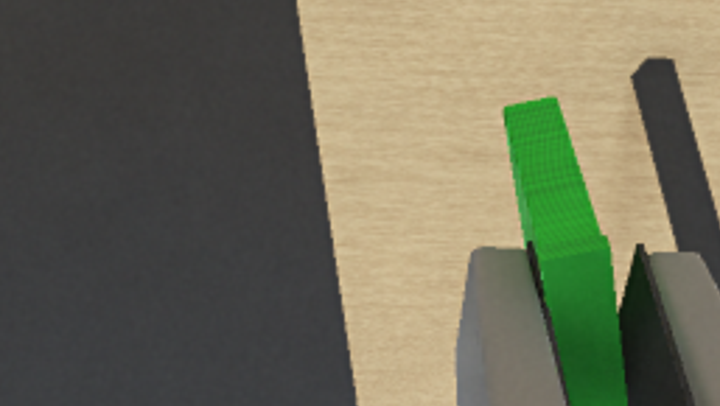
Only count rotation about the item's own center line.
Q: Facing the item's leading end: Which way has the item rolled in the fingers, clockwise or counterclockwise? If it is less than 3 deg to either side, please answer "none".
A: clockwise
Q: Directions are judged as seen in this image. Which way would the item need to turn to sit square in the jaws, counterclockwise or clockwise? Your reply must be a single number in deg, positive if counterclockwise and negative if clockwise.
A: -15
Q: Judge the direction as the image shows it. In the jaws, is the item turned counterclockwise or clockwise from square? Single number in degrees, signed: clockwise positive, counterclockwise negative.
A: -15
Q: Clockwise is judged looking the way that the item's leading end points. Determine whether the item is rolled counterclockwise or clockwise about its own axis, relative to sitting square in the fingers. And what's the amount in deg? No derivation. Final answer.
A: counterclockwise, 15 deg
